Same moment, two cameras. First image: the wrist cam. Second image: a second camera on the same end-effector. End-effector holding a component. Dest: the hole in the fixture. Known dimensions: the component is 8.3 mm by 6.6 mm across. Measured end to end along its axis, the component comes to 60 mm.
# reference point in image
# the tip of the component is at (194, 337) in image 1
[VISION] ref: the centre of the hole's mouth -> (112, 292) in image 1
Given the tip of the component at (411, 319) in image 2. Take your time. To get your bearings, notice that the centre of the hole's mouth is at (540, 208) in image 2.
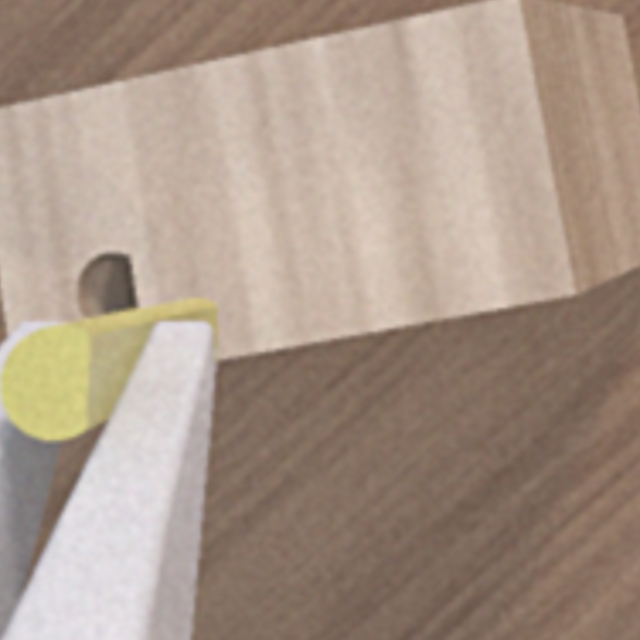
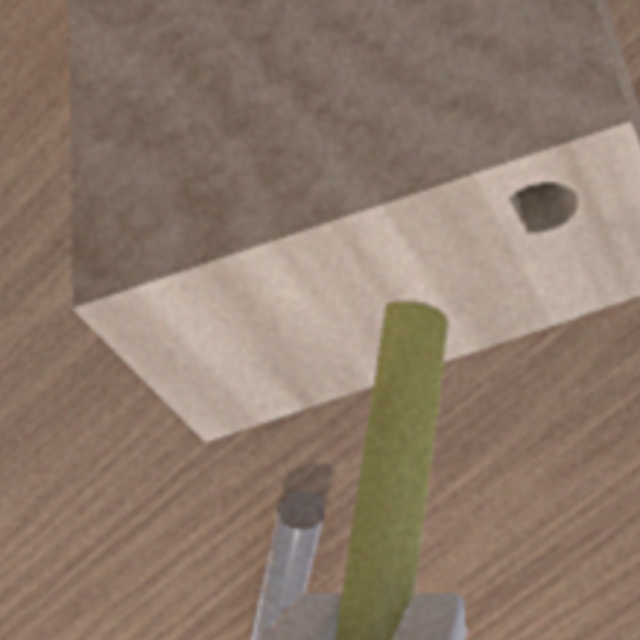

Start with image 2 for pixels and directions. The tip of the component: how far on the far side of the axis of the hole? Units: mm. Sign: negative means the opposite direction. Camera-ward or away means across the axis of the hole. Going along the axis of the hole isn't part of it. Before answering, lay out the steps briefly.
Image 2: tip at (411, 319), hole at (540, 208)
Image 1: tip at (194, 337), hole at (112, 292)
Let g be the gap along the axis, d the offset away from image 2's camera, and s the offset to the right in image 2
s ≈ -17.3 mm
In image 2 it looks 8.9 mm out along the axis: 0.77 g + 0.64 d + 0.04 s = 8.9
In image 1 it looks 6.5 mm across the axis (down is positive): -0.98 d - 0.22 s = 6.5
Solving: g = 14.7 mm, d = -2.7 mm
Final answer: -2.7

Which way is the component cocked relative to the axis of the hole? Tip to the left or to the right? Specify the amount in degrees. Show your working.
Tip at (411, 319)
30 mm back along its center line: (376, 570)
If it were straight, that would be at (451, 551)
The difference has a component of 78.8 px to the left
At about 10.01 px/mm, that's 78.8 / 10.01 = 7.9 mm
Its rear end leans asin(7.9 / 30) = 15° that way, so its tip points to the right
Final answer: right, 15 degrees

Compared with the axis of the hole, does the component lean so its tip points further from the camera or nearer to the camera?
nearer

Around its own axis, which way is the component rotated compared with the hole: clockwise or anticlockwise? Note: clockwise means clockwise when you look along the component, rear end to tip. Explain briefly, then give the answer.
Across its tip, its midline runs from (382, 319) to (440, 319)
Matched to the hole, that would run from (384, 322) to (439, 317)
So it's rolled about 11° clockwise
Final answer: clockwise
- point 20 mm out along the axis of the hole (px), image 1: (22, 312)
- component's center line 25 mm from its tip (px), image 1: (148, 352)
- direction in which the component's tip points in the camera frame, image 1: [-0.03, 0.17, 0.98]
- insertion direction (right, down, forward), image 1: [0.23, 0.09, 0.97]
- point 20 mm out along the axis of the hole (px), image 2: (572, 338)
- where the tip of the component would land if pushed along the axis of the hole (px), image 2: (395, 222)
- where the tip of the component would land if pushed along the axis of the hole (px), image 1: (250, 321)
